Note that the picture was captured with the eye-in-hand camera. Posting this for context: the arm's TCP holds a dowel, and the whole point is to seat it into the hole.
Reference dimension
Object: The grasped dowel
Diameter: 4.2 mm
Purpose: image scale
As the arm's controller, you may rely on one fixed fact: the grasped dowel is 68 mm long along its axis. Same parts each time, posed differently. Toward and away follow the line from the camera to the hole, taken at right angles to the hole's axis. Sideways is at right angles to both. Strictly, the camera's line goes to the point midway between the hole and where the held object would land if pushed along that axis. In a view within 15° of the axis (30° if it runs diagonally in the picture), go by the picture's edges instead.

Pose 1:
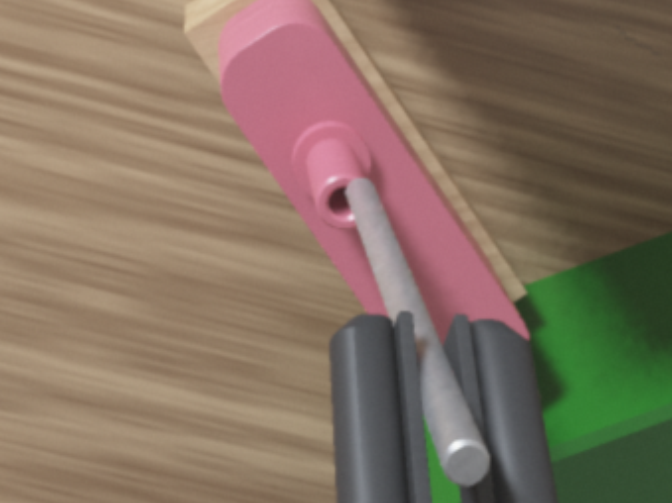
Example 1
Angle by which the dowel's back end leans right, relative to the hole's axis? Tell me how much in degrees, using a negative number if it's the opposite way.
1

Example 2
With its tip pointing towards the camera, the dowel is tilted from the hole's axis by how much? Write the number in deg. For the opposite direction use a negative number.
-1

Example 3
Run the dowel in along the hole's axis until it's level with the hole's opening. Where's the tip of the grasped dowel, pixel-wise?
(357, 183)

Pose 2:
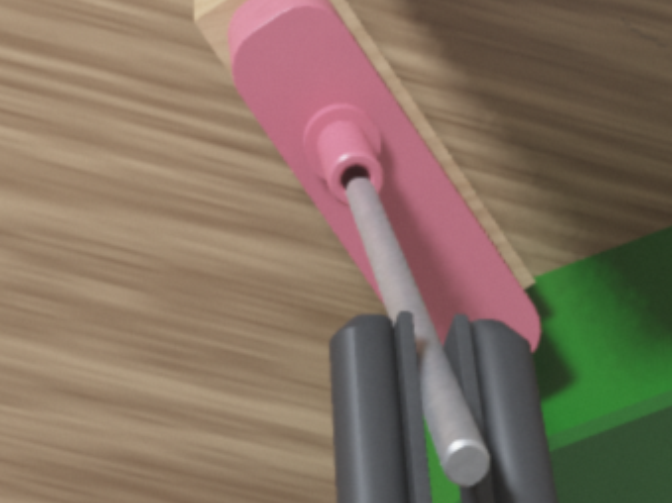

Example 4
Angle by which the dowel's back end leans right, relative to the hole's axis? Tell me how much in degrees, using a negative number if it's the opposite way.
0

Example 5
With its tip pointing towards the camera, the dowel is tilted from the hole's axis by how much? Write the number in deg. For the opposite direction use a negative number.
0

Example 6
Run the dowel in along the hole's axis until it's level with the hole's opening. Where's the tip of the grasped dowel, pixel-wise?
(356, 180)

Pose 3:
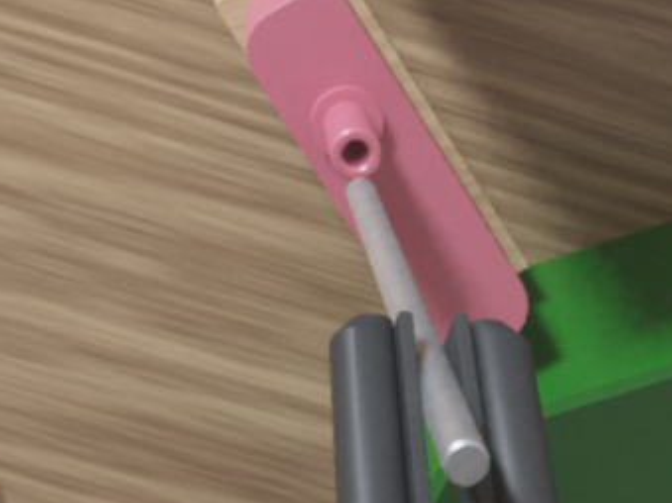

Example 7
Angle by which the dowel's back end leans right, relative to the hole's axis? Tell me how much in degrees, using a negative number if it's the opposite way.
2

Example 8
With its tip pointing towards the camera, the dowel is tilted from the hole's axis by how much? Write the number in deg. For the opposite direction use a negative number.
1

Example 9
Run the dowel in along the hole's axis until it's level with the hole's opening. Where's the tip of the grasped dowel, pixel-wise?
(349, 151)
